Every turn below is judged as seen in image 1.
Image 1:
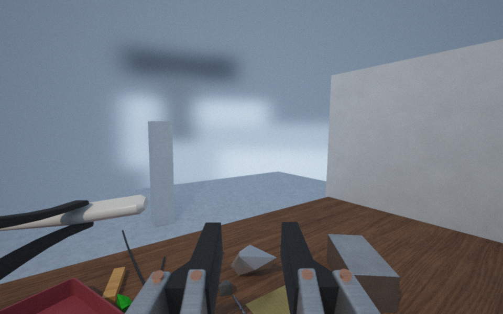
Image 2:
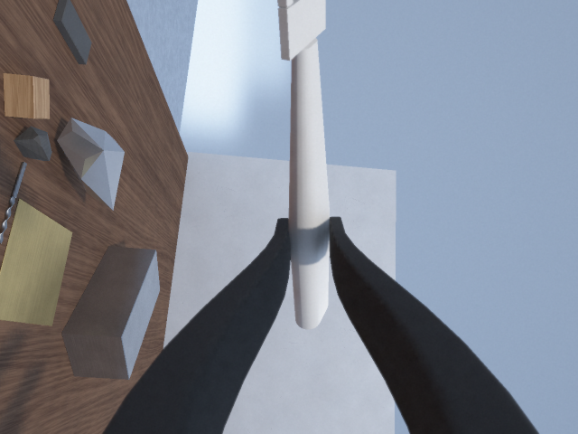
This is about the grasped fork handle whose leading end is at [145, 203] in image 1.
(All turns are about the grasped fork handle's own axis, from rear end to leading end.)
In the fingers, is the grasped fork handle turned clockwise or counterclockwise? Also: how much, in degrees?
counterclockwise, 26°
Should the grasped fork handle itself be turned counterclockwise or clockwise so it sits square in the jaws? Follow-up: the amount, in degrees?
clockwise, 26°
